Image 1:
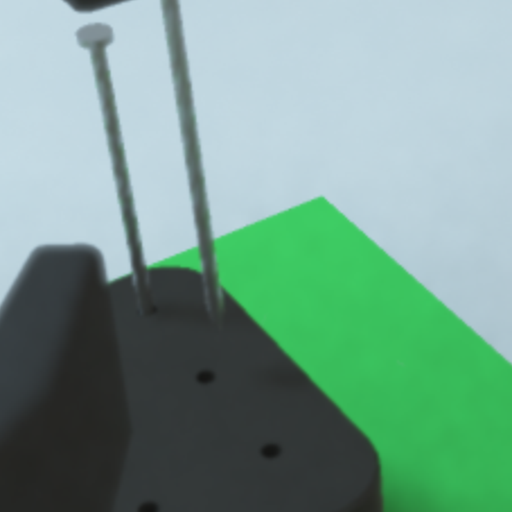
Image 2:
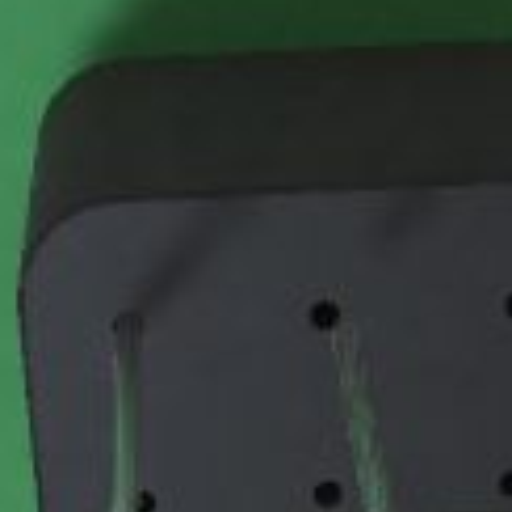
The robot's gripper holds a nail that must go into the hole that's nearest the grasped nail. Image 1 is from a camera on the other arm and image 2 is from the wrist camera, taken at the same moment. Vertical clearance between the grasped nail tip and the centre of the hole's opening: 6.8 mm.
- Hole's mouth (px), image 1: (205, 376)
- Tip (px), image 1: (219, 330)
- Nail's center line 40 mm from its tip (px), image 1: (174, 31)
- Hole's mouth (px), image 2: (324, 315)
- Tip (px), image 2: (340, 320)
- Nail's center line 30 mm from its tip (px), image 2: (375, 493)
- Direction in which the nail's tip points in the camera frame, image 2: [-0.04, -0.55, 0.83]
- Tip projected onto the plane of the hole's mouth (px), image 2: (334, 288)
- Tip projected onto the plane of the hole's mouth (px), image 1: (225, 373)
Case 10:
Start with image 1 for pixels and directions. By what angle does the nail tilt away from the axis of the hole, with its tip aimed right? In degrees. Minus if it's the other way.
0
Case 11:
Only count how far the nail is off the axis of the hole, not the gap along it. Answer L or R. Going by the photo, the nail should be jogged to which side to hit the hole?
L
